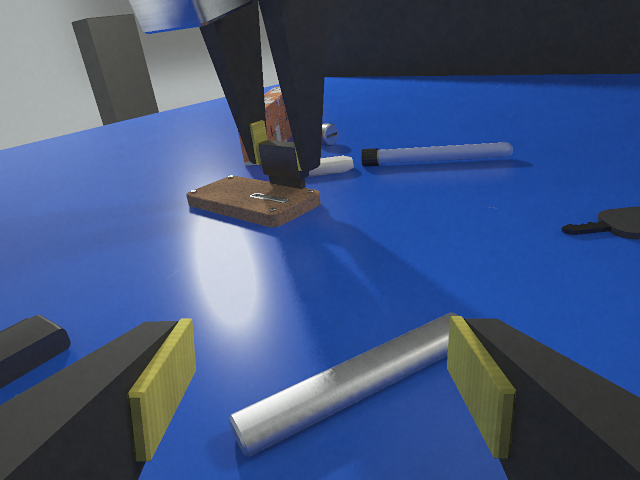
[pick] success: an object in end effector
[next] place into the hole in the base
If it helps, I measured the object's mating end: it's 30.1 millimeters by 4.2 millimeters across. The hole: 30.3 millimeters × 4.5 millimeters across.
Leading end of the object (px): [287, 185]
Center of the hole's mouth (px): [269, 198]
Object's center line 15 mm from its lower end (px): [283, 163]
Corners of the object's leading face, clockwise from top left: [269, 183], [273, 181], [306, 187], [301, 189]
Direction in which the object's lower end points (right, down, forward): [0.12, 0.90, 0.42]
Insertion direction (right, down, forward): [0.12, 0.90, 0.42]
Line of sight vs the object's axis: 72 degrees
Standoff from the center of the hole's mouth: 0.1 mm
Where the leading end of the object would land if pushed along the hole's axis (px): [287, 185]
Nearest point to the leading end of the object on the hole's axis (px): [269, 197]
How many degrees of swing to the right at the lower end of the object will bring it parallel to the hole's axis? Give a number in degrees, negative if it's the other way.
0
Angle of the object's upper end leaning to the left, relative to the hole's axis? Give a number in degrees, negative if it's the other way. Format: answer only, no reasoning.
0
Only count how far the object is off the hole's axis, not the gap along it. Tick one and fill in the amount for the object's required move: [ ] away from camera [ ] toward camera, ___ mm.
Toward camera, 19.3 mm
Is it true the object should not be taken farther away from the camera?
Yes
